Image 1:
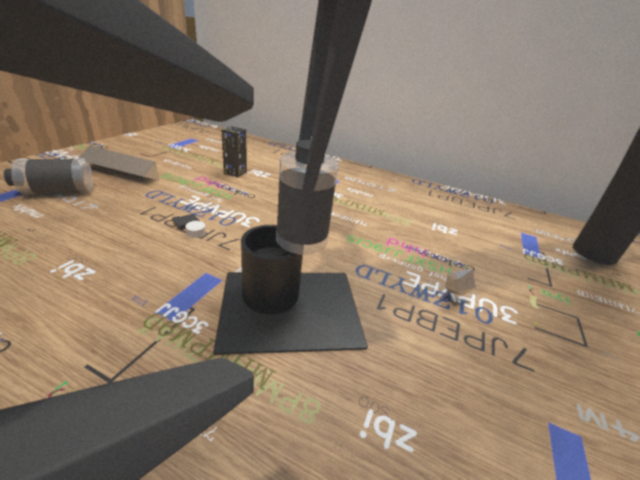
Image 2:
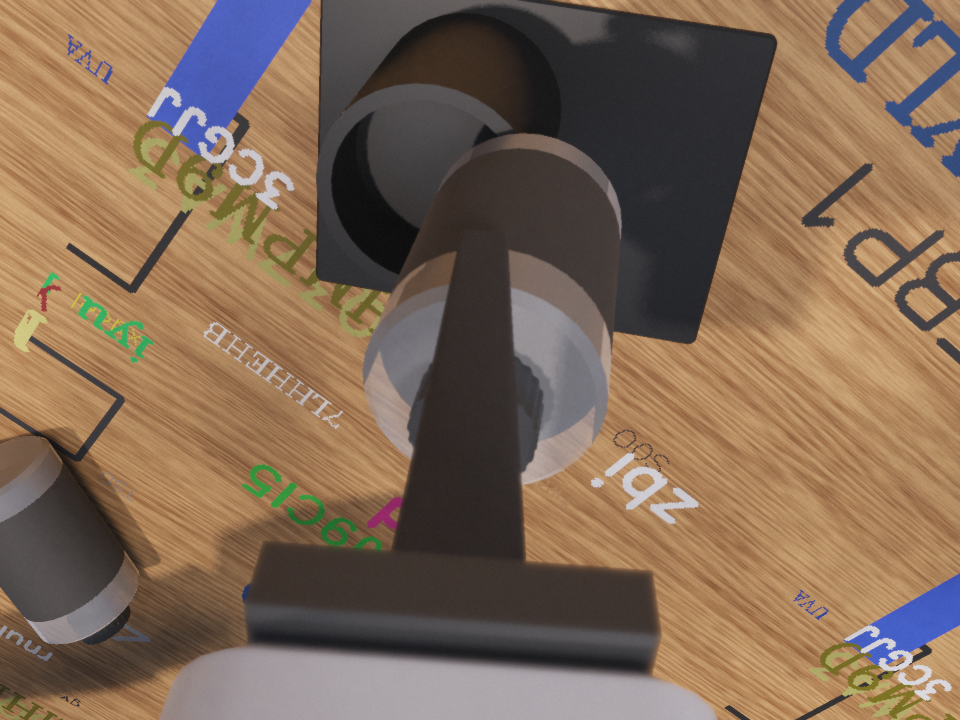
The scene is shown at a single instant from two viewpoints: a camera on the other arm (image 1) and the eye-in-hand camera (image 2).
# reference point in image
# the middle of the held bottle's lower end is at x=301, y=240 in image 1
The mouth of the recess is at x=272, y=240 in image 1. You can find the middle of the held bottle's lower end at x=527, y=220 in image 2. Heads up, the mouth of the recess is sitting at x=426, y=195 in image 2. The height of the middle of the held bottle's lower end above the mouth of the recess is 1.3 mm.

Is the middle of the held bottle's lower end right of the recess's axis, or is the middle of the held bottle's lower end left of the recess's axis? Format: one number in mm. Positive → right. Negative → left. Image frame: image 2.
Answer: 26
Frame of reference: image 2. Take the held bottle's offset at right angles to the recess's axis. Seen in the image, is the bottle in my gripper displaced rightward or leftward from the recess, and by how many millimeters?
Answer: Rightward, 26 mm
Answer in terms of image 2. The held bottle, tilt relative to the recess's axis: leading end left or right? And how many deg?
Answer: 0.0 degrees
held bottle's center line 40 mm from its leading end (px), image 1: x=305, y=201
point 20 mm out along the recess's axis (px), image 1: x=273, y=221
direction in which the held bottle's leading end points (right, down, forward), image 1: [-0.11, 0.83, 0.55]
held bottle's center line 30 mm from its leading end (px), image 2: x=512, y=277
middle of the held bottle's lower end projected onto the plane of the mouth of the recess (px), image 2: x=528, y=217
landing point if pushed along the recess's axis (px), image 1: x=301, y=242
